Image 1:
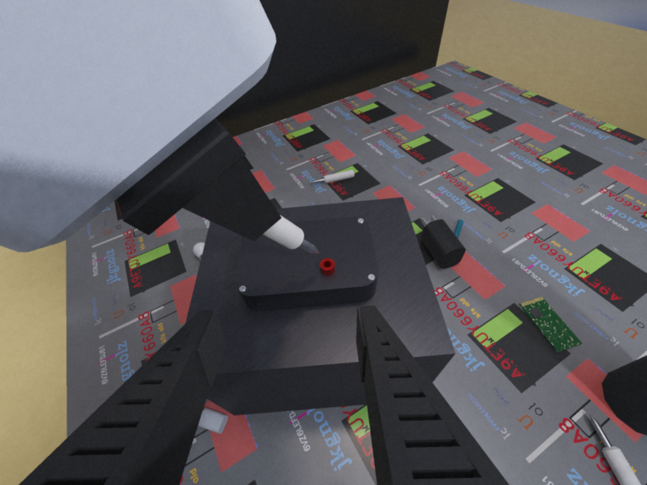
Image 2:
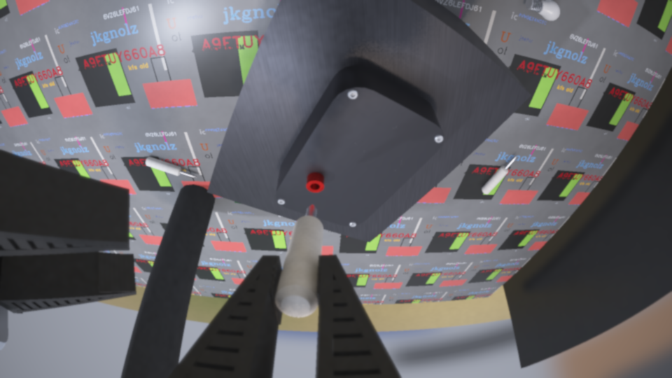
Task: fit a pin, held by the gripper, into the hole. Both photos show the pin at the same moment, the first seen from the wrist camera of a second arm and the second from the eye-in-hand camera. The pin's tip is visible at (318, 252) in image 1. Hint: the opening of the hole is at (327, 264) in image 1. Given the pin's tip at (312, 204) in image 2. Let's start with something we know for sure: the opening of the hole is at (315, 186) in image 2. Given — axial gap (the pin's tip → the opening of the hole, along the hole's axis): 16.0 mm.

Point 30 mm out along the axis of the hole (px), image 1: (324, 233)
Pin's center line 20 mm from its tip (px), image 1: (299, 241)
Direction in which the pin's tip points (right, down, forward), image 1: [0.48, 0.32, 0.82]
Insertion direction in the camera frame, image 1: [0.07, 0.63, 0.77]
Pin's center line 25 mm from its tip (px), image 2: (308, 228)
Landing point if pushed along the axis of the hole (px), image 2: (314, 179)
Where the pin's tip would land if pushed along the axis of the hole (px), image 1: (320, 268)

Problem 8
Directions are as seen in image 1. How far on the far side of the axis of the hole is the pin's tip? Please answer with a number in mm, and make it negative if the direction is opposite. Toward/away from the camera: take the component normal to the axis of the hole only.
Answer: -2.5

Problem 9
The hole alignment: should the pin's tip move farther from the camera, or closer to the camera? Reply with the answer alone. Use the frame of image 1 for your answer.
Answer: Farther

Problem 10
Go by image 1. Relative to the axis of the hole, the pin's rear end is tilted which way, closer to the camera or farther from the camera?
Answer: Closer

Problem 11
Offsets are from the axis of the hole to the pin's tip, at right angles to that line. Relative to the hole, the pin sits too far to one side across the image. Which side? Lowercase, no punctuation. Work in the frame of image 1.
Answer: left

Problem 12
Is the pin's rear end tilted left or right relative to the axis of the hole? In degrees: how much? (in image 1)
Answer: 26.3° left

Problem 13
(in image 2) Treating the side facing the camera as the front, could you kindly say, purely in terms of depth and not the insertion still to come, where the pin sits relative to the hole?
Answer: In front of it

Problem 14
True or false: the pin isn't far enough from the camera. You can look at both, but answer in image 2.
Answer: True
